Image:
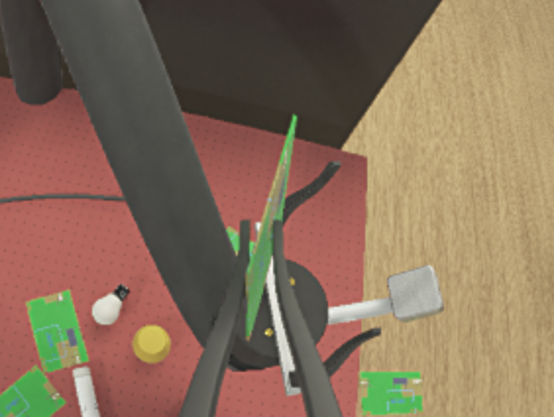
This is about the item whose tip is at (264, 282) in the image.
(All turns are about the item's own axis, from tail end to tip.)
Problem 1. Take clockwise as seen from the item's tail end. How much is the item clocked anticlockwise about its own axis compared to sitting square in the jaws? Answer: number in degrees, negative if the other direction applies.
-15

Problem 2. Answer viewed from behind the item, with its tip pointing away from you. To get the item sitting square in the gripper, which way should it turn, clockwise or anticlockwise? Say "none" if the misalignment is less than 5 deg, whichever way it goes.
Anticlockwise

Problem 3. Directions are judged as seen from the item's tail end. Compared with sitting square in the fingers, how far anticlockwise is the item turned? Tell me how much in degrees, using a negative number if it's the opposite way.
-15

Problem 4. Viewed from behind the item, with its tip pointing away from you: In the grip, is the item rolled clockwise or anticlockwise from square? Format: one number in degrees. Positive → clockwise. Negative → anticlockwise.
15
